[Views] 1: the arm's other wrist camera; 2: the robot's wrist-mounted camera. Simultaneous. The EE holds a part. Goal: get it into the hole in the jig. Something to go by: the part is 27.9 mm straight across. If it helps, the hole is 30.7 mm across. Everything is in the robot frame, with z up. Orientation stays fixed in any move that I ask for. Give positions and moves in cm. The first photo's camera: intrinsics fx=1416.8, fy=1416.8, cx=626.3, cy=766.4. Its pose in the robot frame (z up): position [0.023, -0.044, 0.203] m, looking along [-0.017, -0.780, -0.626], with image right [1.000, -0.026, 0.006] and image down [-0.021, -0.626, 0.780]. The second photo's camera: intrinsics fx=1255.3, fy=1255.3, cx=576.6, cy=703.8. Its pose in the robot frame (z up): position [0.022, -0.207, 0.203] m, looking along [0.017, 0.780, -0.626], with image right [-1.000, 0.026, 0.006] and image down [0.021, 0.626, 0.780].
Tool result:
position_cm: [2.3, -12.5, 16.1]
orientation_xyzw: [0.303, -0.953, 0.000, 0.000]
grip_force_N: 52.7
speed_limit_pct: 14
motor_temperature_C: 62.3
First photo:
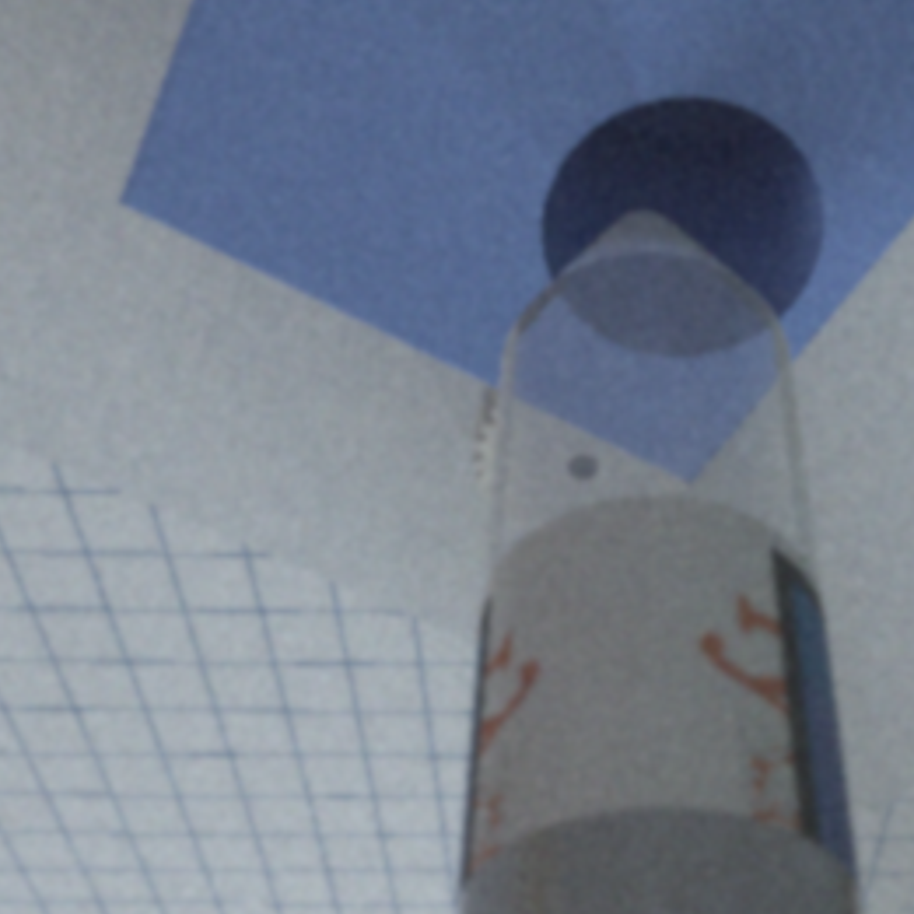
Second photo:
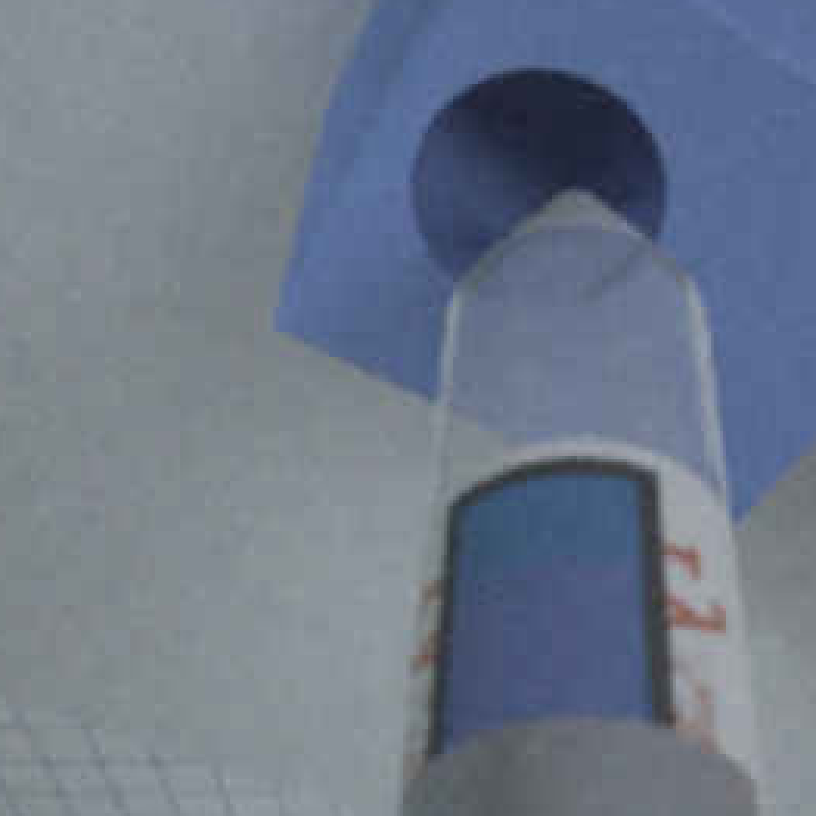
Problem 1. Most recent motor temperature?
62.3 C
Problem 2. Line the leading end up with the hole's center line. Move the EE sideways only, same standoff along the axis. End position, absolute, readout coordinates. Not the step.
[2.7, -12.6, 16.1]
